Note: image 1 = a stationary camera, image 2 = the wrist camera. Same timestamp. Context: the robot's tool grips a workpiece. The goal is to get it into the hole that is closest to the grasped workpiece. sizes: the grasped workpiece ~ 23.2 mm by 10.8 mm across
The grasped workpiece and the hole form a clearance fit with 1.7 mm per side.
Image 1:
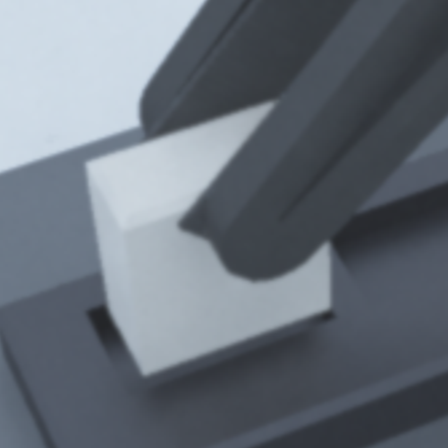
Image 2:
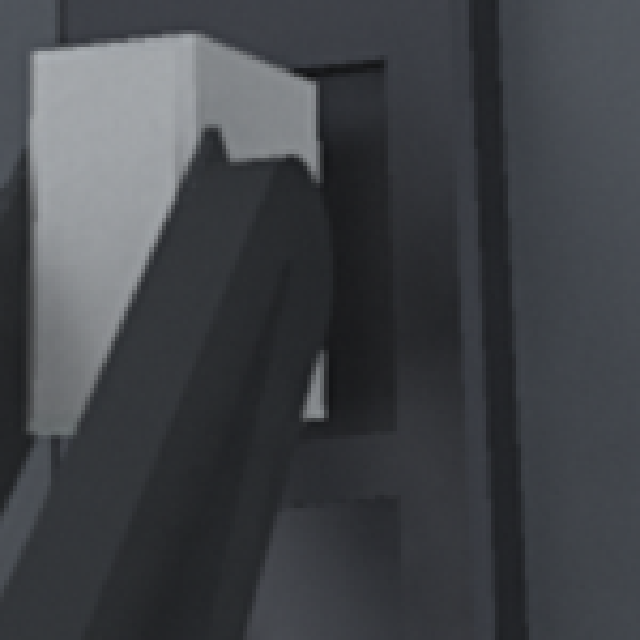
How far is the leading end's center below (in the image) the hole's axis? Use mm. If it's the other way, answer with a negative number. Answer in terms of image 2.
1.1

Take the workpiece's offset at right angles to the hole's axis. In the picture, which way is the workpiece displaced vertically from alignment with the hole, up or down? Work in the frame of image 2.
Down

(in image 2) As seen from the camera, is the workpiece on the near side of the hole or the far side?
far

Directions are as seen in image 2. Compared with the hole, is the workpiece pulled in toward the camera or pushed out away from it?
Pushed out

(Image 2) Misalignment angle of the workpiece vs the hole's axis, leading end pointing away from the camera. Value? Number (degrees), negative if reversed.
0
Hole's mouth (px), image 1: [210, 314]
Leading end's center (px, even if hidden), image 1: [220, 314]
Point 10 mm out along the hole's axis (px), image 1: [204, 256]
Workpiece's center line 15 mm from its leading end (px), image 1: [212, 223]
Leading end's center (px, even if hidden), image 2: [250, 256]
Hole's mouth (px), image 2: [297, 250]
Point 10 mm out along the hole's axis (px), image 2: [247, 238]
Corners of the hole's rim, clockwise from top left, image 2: [202, 79], [385, 57], [397, 431], [204, 451]
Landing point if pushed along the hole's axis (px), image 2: [263, 259]
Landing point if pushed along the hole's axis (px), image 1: [221, 328]
